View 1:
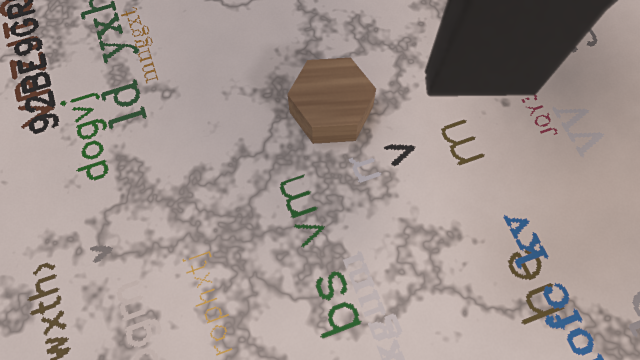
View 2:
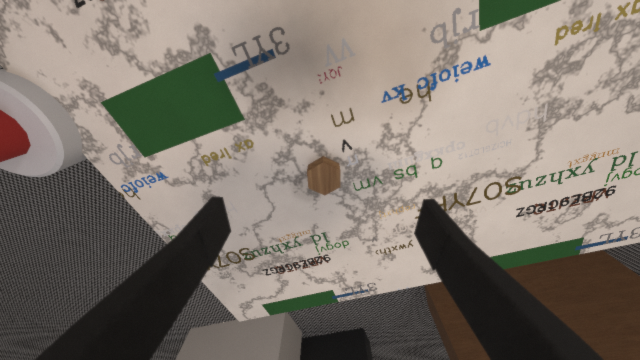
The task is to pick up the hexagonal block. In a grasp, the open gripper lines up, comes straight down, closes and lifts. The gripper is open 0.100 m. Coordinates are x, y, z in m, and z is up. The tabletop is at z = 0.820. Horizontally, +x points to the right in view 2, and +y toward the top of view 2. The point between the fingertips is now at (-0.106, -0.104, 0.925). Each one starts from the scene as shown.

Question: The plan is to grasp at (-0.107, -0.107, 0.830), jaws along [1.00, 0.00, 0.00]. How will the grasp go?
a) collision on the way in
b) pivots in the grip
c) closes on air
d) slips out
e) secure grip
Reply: d

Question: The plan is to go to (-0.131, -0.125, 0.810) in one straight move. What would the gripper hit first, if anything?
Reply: The table

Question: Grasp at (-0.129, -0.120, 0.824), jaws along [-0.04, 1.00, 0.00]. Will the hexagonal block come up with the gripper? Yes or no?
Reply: No

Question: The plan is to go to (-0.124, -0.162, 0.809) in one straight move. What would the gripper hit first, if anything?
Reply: The table

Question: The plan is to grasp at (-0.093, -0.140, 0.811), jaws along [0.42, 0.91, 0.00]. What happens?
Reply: A finger hits the table on the way in.

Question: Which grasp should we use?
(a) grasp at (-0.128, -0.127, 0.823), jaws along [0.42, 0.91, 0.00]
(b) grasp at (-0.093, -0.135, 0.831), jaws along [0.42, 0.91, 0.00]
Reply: (b)

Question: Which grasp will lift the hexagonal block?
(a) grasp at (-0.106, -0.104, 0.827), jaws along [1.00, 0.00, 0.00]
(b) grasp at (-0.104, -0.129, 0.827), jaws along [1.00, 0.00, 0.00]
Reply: (b)
